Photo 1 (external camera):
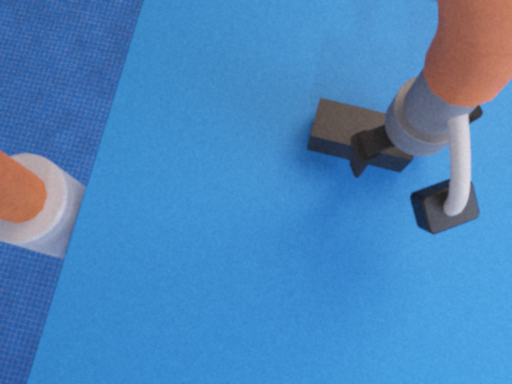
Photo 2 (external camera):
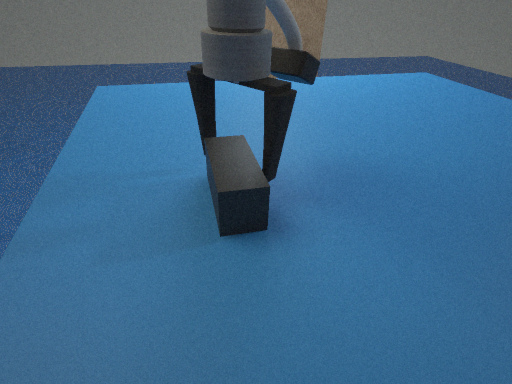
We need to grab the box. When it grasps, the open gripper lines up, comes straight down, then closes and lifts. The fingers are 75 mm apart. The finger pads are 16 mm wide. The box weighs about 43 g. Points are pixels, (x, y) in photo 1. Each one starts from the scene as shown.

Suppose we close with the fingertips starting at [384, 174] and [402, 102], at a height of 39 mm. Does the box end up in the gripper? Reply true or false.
true

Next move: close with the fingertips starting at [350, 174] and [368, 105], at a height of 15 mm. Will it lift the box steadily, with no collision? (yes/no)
yes

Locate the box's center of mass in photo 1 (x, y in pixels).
[361, 136]

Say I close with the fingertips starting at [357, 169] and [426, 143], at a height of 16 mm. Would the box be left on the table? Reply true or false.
true

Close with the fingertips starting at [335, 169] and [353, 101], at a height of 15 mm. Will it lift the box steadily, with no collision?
Yes.

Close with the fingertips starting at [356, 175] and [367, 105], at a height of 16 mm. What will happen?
It's held firmly, and lifts cleanly.

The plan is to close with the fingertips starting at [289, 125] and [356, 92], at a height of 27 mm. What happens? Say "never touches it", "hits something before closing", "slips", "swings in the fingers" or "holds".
slips

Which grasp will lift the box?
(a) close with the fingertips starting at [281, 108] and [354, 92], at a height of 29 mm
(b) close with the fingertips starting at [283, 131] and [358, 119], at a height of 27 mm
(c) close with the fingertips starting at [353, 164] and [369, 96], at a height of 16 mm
(c)

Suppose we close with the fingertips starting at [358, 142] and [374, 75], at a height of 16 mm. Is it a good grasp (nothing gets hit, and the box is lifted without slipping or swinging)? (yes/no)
no

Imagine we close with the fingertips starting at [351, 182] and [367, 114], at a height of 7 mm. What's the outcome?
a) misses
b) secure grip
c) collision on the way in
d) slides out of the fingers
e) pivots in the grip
b
